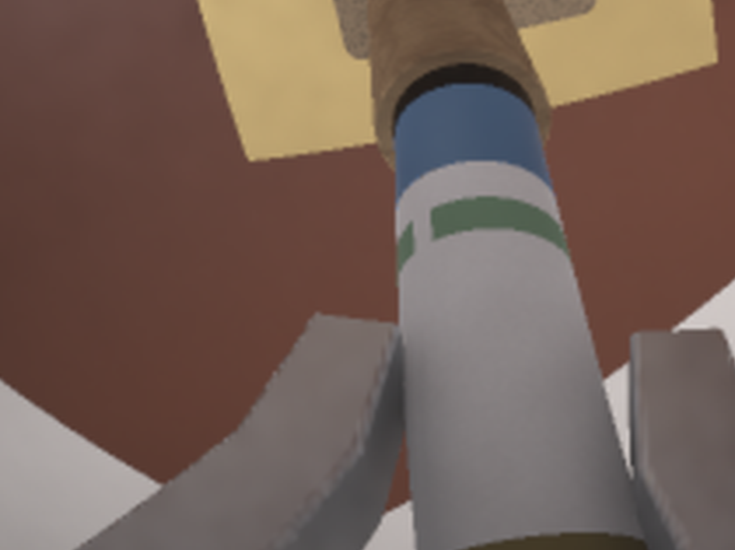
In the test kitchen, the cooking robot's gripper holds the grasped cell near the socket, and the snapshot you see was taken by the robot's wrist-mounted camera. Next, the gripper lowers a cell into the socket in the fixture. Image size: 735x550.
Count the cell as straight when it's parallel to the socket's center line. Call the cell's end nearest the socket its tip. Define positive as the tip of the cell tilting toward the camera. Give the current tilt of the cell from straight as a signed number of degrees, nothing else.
9
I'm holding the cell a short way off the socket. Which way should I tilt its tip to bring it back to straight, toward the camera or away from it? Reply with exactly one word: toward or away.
away
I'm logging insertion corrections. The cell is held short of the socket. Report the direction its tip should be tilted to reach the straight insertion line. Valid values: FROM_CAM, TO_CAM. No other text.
FROM_CAM
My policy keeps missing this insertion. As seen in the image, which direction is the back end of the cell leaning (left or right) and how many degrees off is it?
Left, 5 degrees
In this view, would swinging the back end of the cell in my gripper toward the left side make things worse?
Yes
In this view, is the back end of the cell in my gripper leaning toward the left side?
Yes
